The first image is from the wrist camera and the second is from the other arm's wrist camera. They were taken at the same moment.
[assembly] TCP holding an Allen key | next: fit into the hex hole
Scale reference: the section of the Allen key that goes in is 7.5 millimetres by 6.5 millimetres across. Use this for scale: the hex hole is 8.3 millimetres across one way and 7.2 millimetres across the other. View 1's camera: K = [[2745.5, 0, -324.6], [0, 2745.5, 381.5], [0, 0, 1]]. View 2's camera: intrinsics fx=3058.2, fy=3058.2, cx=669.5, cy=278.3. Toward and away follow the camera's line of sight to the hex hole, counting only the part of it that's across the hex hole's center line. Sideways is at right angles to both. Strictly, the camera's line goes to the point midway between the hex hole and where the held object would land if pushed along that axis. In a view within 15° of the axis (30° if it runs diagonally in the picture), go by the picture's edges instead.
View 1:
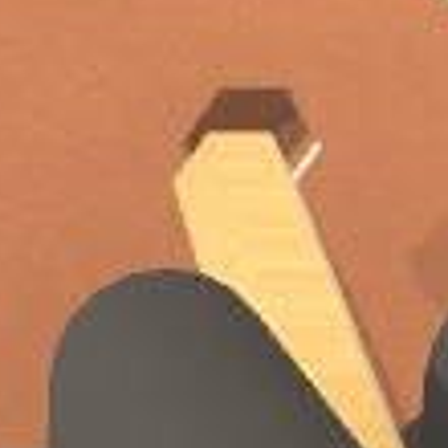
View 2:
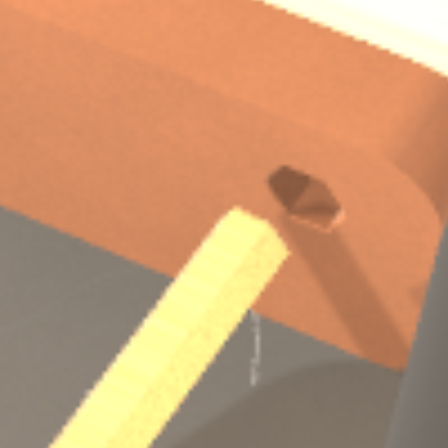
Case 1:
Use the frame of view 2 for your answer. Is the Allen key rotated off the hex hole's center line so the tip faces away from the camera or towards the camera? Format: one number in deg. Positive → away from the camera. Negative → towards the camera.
-3

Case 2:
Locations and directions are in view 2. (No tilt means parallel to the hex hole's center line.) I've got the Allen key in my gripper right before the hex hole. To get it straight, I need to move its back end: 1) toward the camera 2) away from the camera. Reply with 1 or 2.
1

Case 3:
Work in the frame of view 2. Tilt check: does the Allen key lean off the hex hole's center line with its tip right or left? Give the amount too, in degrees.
Right, 1°

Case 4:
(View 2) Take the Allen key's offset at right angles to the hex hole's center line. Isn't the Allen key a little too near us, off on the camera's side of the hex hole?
No

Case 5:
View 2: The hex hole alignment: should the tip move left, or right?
Right

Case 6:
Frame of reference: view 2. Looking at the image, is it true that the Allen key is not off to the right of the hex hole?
Yes
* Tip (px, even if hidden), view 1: (233, 179)
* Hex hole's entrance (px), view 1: (250, 144)
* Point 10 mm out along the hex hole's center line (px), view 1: (282, 203)
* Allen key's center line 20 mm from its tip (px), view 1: (286, 327)
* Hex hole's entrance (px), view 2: (304, 199)
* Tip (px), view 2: (256, 233)
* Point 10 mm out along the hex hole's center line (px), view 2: (251, 275)
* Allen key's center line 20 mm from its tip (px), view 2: (138, 393)
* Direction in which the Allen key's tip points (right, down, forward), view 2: [0.45, -0.72, 0.52]
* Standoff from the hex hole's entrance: 5.4 mm
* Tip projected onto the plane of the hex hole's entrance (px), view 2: (285, 192)
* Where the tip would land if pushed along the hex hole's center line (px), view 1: (217, 148)

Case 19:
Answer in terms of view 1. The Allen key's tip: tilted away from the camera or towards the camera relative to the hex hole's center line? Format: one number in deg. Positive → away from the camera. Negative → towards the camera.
-1

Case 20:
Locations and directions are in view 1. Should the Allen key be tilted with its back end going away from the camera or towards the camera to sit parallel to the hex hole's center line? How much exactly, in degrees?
Towards, 1°

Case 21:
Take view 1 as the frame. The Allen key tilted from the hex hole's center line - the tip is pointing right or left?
Right
